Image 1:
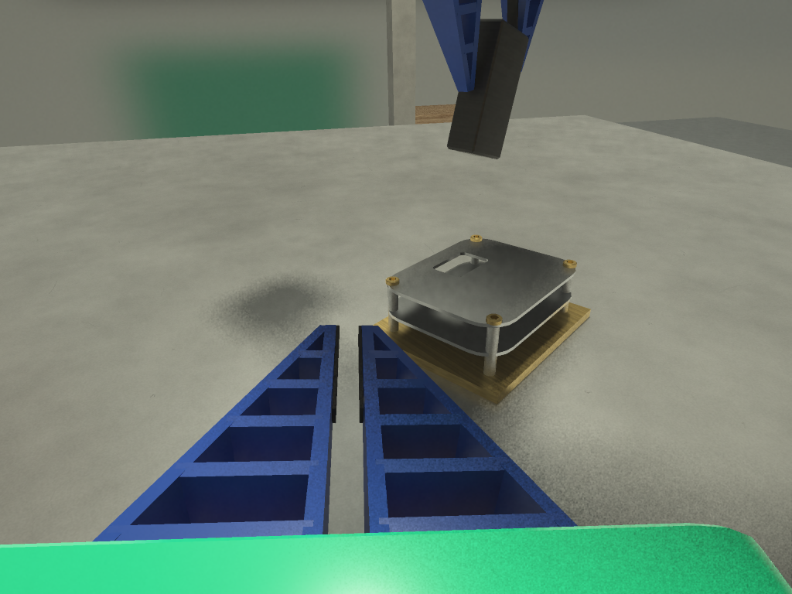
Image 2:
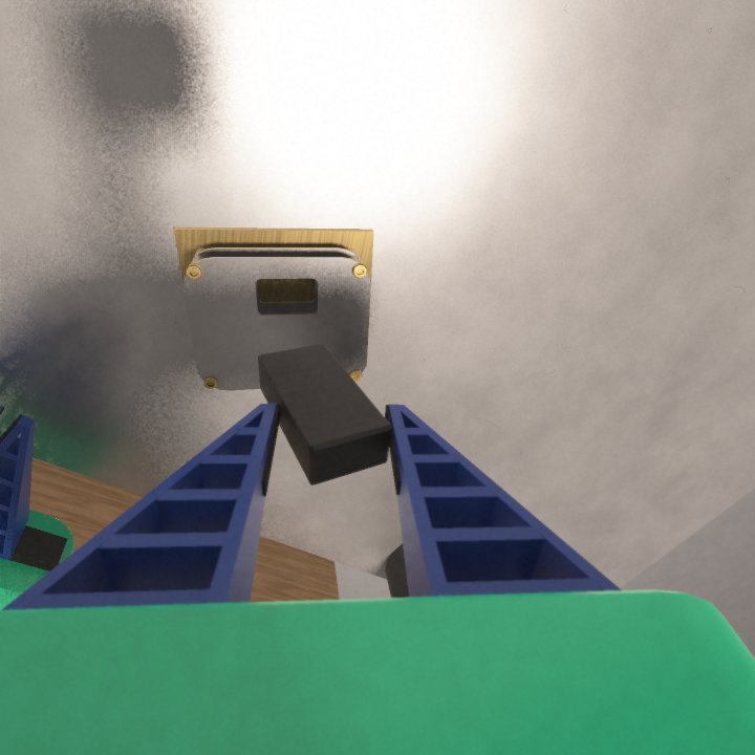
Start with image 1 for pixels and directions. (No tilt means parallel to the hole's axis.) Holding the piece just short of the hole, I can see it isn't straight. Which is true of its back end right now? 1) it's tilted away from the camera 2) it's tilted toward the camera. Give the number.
1
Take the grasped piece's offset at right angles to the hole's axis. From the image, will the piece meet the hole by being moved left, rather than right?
Yes
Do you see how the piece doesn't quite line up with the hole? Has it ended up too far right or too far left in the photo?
It's ended up too far right.
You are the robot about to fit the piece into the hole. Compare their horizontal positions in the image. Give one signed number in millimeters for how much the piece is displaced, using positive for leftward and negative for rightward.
-3.2 mm
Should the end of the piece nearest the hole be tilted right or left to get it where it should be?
right
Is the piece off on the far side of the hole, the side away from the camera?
No
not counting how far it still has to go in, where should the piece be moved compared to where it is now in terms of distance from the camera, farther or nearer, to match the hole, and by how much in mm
farther, 2.2 mm
